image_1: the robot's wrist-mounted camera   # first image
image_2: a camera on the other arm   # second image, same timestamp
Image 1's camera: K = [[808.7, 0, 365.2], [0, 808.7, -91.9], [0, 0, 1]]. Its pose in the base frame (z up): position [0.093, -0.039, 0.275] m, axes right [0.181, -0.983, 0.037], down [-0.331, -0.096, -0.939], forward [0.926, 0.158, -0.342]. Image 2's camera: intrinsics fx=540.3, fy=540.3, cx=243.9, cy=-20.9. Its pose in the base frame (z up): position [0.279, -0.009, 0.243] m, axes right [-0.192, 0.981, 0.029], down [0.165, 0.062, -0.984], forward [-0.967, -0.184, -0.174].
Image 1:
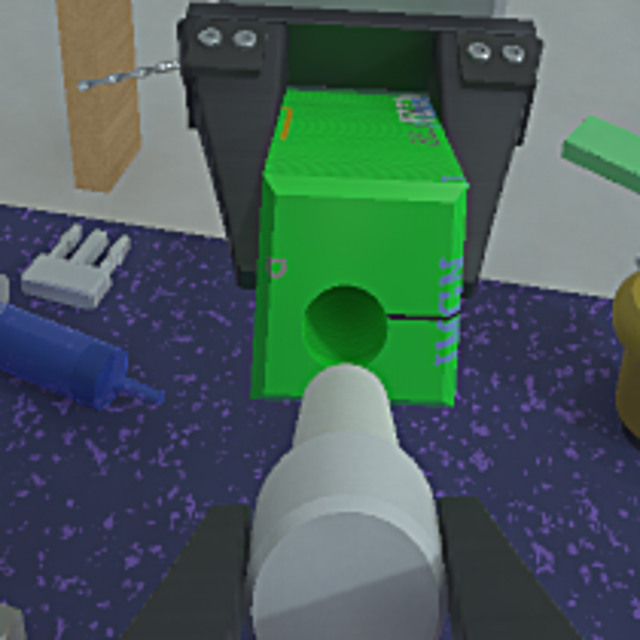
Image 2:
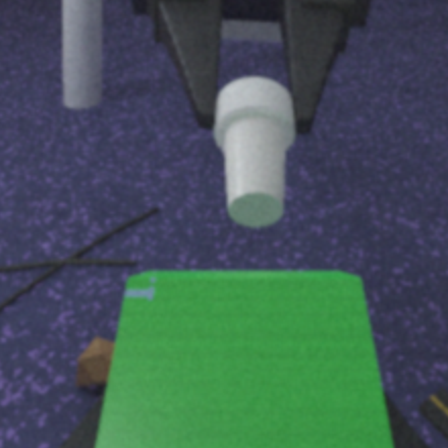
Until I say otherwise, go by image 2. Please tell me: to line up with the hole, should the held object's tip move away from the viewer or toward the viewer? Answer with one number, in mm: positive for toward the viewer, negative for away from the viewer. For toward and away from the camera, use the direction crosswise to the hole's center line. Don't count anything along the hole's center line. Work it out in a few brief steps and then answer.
Image 2: tip at (255, 210), hole at (256, 346)
Image 1: tip at (345, 408), hole at (344, 328)
Let g be the gap along the axis, d the offset away from image 2's camera, and s the offset to the right in image 2
s ≈ 0.4 mm
In image 2 it looks 24.6 mm out along the axis: 0.9 g - 0.44 d = 24.6
In image 1 it looks 9.7 mm out along the axis: 0.47 g + 0.88 d - 0.08 s = 9.7
Solving: g = 26.0 mm, d = -2.8 mm
=> -2.8
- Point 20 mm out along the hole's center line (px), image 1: (345, 400)
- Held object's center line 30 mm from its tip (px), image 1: (345, 586)
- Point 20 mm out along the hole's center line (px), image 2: (254, 243)
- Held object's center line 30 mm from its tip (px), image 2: (254, 110)
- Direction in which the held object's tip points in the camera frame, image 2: [-0.01, 0.52, -0.85]
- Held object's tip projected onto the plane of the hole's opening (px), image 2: (258, 338)
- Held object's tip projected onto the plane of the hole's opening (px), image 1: (343, 312)
